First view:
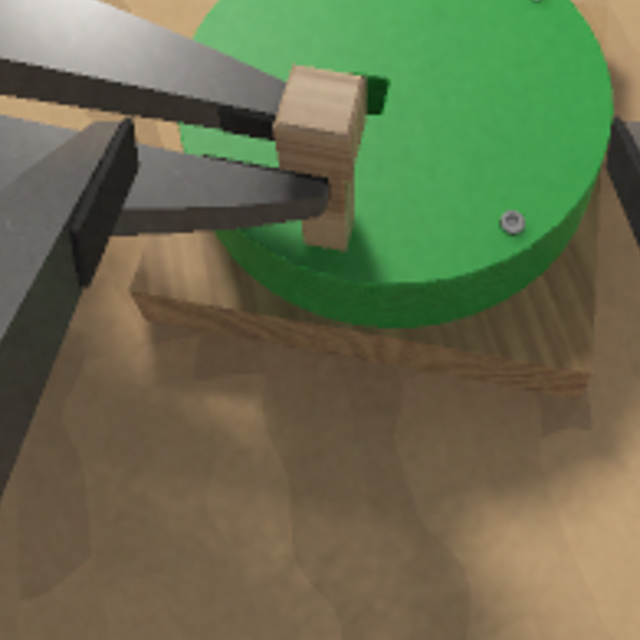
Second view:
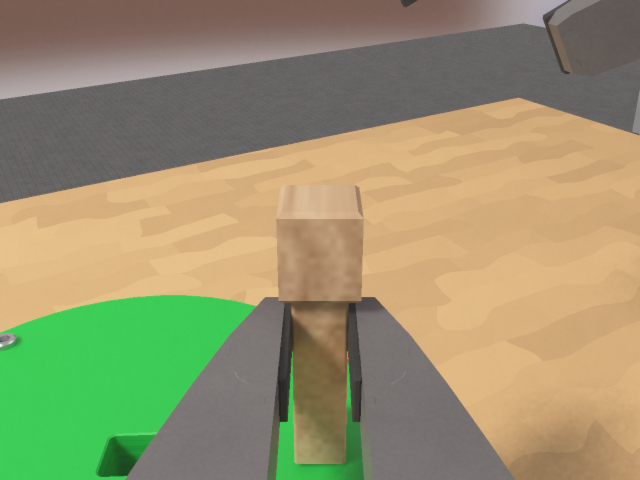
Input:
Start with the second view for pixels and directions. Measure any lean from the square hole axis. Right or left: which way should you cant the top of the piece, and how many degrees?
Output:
Left, 2 degrees
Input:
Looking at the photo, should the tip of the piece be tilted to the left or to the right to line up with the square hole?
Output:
To the right.
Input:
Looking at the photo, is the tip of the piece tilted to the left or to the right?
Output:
To the left.
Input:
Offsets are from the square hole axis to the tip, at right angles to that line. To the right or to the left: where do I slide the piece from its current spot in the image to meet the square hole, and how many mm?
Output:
To the left, 44 mm
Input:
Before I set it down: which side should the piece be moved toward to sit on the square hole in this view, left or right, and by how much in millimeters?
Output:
Left, 44 millimeters
